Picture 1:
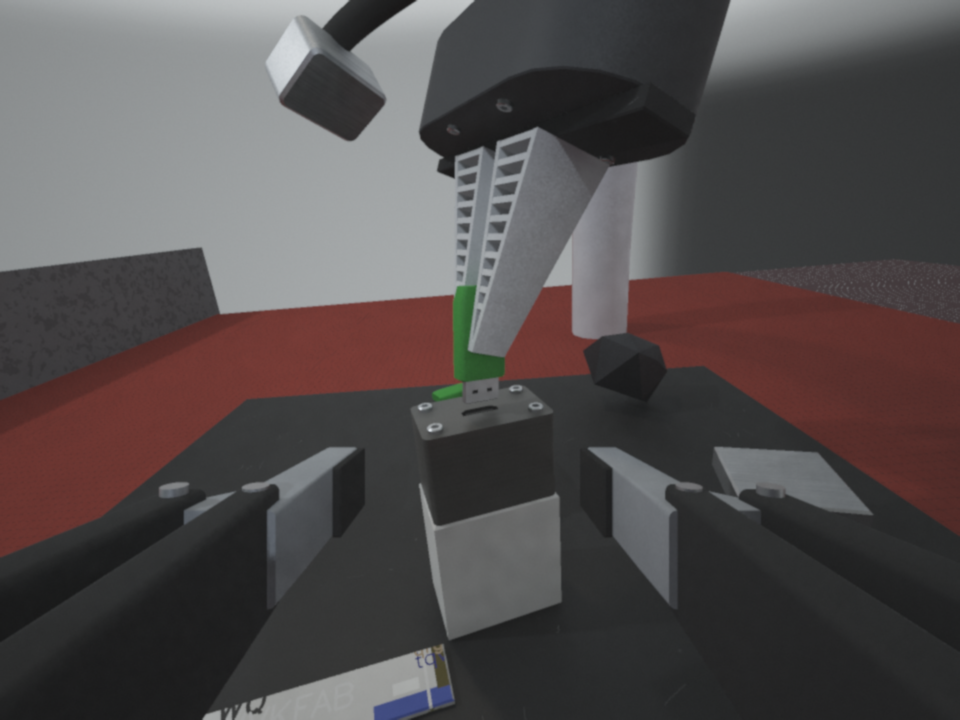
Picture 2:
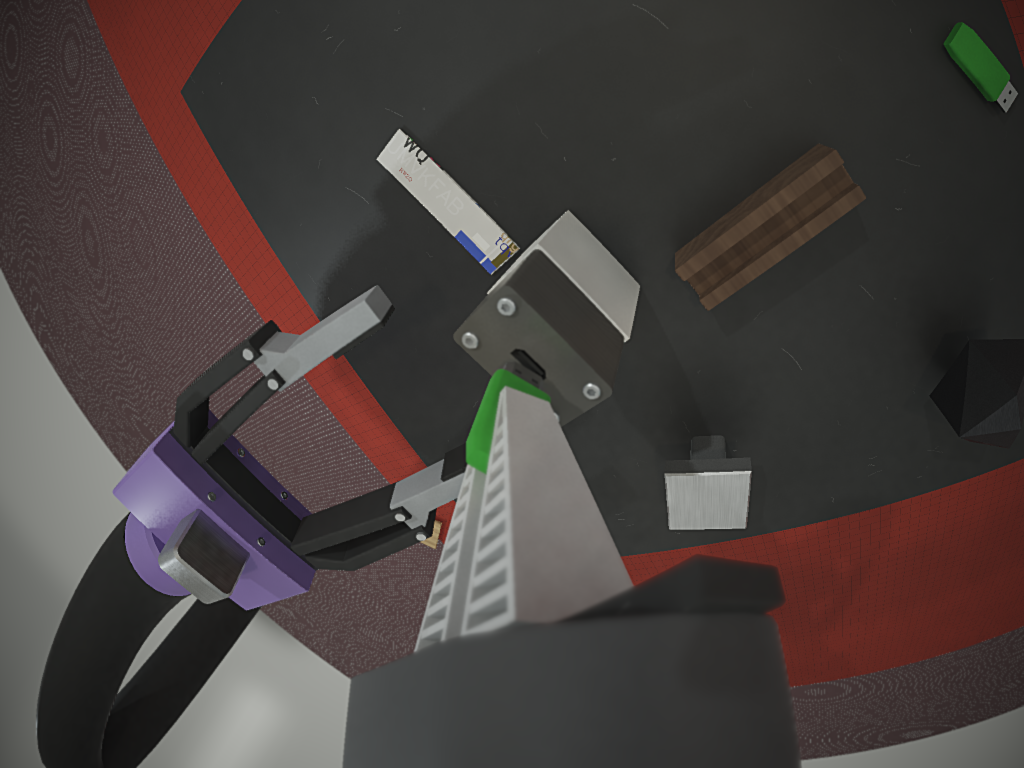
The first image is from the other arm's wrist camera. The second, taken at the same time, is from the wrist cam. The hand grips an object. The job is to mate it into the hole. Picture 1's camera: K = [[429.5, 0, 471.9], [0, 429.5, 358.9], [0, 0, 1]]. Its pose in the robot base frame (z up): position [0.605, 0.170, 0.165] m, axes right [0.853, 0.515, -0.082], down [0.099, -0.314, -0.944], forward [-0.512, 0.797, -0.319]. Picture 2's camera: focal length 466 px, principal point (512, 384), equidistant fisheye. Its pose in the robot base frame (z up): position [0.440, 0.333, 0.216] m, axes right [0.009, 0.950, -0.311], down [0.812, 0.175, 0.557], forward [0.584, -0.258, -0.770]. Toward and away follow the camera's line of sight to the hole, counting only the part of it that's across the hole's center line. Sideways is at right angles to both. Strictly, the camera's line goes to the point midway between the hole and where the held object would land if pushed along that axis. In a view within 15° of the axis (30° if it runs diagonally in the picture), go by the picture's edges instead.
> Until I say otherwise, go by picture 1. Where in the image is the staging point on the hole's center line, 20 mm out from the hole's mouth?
(475, 361)
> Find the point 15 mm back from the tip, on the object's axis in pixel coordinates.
(479, 361)
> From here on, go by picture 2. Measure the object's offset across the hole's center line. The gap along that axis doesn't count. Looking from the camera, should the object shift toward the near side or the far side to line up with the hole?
Near side
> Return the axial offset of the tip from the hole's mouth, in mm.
5 mm
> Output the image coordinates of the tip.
(525, 373)
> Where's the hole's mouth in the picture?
(530, 364)
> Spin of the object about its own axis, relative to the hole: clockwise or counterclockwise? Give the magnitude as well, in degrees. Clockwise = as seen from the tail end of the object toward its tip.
counterclockwise, 11°
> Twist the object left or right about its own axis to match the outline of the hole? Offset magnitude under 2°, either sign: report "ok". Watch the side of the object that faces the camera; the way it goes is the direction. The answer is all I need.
right
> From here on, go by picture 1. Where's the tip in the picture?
(479, 399)
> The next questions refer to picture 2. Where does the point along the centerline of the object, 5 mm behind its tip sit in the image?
(522, 382)
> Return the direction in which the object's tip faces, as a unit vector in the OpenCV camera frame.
[0.18, -0.58, 0.79]
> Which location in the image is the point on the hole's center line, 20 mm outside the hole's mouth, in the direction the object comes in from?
(511, 399)
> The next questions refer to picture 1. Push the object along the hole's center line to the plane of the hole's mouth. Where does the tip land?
(480, 410)
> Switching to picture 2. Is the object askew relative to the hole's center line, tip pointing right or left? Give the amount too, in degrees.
left, 7°
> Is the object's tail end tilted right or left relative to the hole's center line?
right
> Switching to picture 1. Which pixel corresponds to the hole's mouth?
(479, 410)
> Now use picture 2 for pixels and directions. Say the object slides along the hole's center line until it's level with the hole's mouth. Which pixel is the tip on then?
(529, 365)
